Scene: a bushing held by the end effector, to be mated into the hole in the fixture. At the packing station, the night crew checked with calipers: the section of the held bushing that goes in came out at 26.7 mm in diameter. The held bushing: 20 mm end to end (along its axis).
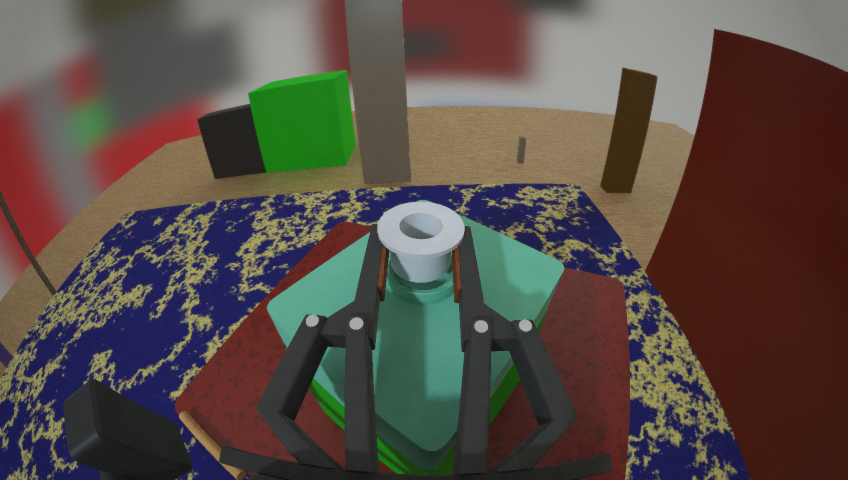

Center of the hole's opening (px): (422, 264)
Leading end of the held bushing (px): (420, 261)
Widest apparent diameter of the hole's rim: 59 px
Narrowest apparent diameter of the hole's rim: 41 px
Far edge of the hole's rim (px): (422, 245)
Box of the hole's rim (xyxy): [392, 245, 451, 286]
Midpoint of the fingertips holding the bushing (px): (420, 233)
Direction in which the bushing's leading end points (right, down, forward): [-0.02, 0.77, 0.64]
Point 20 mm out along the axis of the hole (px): (423, 230)
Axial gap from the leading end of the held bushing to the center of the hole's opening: 3.6 mm
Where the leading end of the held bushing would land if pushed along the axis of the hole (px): (420, 266)
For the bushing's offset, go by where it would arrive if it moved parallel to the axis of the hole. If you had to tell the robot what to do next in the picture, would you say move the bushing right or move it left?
I'd say move it right.
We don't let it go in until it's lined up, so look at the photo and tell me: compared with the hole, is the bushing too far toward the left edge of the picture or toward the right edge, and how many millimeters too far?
Toward the left edge, 1.0 mm
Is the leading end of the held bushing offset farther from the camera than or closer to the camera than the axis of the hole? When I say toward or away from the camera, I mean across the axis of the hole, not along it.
Closer
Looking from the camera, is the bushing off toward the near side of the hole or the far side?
Near side
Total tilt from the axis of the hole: 0°
